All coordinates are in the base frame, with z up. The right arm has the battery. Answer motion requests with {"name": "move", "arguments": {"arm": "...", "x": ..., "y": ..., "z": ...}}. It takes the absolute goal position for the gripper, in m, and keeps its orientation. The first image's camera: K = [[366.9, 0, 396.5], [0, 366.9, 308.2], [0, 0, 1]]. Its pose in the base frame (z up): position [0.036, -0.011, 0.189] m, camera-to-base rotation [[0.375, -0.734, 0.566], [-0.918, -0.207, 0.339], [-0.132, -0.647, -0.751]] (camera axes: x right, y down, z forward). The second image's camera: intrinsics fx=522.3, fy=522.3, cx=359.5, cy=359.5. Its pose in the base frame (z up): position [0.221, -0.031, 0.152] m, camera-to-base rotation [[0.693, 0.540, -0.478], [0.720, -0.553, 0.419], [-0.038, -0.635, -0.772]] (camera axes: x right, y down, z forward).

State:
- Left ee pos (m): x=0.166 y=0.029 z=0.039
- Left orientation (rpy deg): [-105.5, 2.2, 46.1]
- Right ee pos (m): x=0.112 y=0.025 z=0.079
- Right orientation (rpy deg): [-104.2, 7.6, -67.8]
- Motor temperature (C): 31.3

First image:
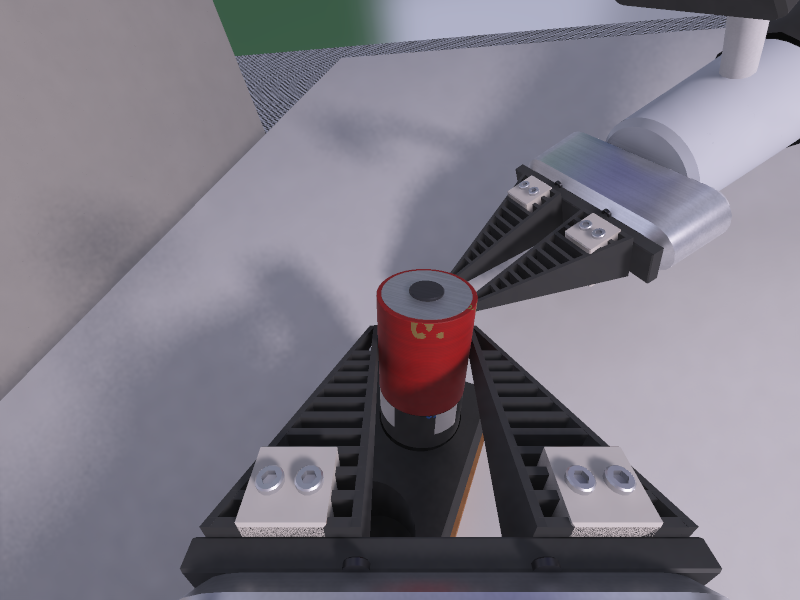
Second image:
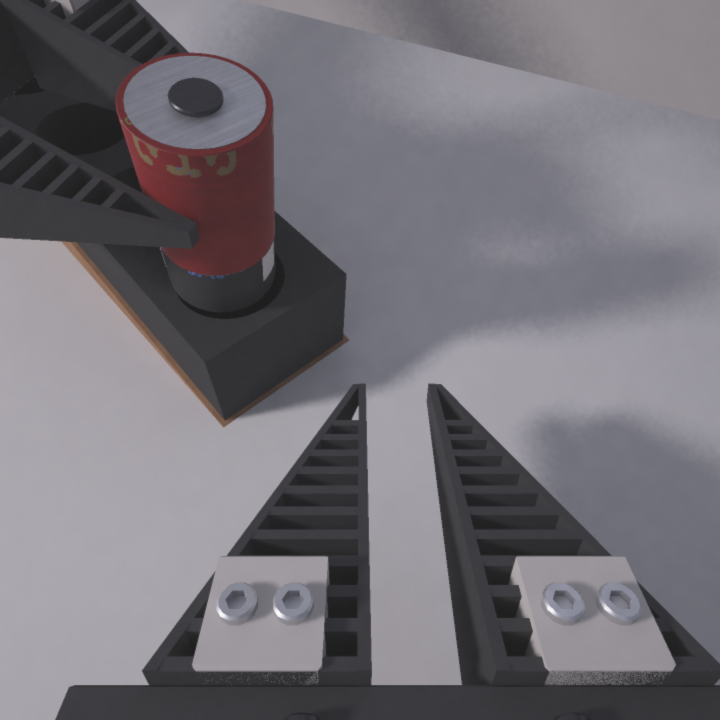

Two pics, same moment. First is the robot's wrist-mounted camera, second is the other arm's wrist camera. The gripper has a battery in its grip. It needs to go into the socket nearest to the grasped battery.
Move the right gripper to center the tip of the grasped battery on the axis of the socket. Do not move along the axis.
{"name": "move", "arguments": {"arm": "right", "x": 0.114, "y": 0.026, "z": 0.079}}
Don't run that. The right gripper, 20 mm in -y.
{"name": "move", "arguments": {"arm": "right", "x": 0.112, "y": 0.005, "z": 0.079}}
